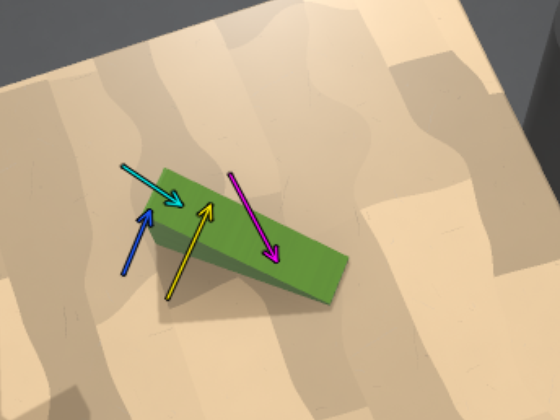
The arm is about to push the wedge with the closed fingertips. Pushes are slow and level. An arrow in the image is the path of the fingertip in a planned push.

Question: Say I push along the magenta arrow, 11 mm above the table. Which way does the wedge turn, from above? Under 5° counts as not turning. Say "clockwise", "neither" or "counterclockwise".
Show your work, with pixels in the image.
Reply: The push goes from [230, 174] to [276, 261].
In the image, it goes mostly down.
The center of mass is at [223, 233].
The push's line passes right of the center of mass.
Pushing down, right of the center of mass, turns it clockwise.
Answer: clockwise
